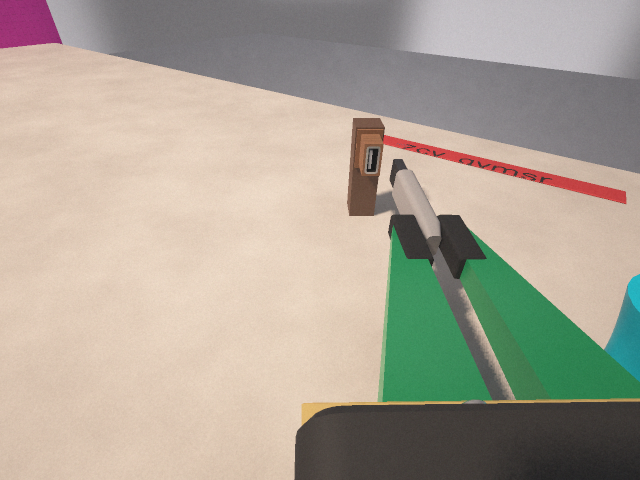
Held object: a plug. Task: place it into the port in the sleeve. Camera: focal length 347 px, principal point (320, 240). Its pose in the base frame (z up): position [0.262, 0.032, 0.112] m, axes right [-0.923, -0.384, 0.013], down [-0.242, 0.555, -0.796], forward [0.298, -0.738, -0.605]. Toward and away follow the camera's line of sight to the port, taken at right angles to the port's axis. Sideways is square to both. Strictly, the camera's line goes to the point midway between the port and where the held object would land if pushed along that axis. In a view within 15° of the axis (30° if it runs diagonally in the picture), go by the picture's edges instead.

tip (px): (395, 169)
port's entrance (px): (372, 160)
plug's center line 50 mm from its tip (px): (428, 239)
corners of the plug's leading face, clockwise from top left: (393, 158), (402, 158), (397, 179), (389, 180)
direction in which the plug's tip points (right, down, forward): [-0.09, -0.68, 0.72]
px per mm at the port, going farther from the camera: 1.9
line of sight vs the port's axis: 26.2°
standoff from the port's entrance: 2 mm
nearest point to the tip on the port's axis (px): (373, 162)
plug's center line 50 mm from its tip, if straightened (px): (422, 229)
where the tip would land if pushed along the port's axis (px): (394, 167)

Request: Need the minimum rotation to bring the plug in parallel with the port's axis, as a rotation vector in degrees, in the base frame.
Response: [6, 2, -4]

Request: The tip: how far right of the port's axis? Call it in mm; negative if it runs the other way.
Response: 9

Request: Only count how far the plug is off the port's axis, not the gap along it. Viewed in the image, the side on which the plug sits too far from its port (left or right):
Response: Right

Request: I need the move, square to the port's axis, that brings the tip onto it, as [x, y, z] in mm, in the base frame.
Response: [10.4, 4.7, 3.7]

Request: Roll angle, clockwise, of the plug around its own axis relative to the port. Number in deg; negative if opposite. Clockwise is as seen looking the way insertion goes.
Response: 0.7

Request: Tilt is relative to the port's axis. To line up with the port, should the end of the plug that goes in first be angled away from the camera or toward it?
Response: away

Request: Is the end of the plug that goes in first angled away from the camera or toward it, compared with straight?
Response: toward

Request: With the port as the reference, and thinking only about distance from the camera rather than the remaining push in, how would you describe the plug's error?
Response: Further from the camera than the target

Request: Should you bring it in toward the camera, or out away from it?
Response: In toward the camera

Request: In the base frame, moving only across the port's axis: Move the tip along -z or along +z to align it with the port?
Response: +z
